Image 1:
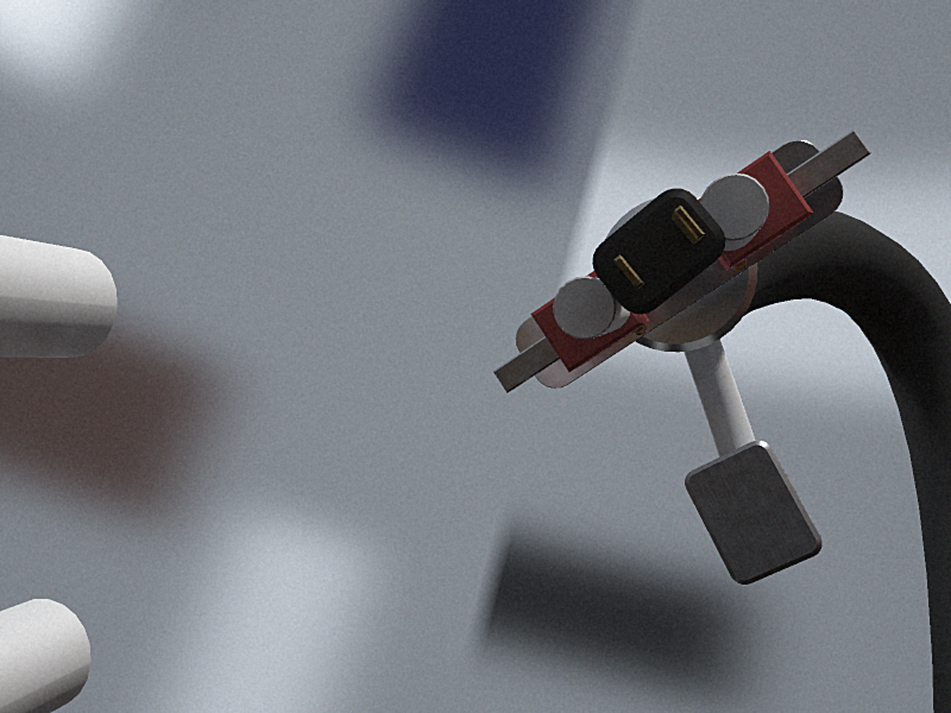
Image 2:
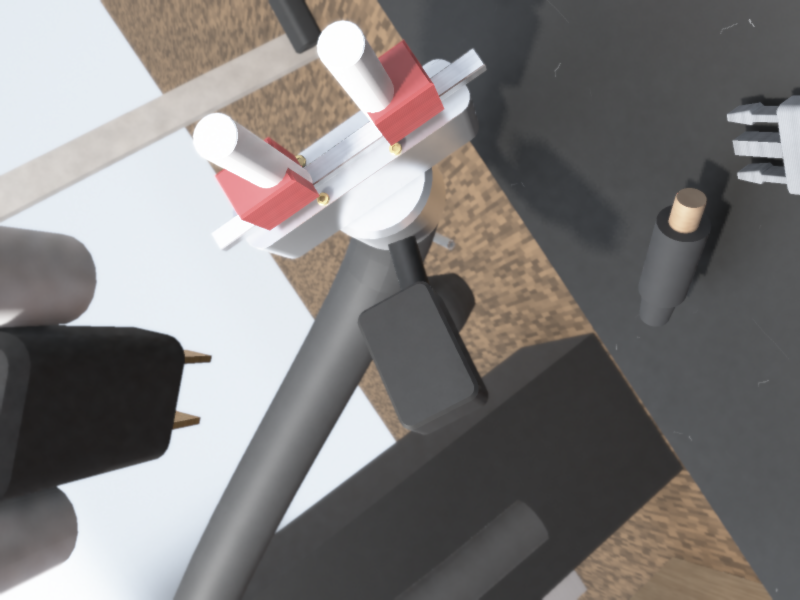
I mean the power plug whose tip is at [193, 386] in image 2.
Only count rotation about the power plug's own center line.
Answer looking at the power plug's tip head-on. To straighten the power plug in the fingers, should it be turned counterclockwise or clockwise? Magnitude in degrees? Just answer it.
5° clockwise
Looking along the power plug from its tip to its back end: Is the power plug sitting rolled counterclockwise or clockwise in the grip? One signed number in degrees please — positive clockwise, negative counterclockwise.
-5
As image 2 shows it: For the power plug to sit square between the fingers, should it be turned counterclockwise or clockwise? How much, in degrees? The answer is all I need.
5° counterclockwise
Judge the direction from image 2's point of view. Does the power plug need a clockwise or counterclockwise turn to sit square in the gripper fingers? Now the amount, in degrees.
5° counterclockwise
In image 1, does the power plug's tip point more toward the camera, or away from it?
toward
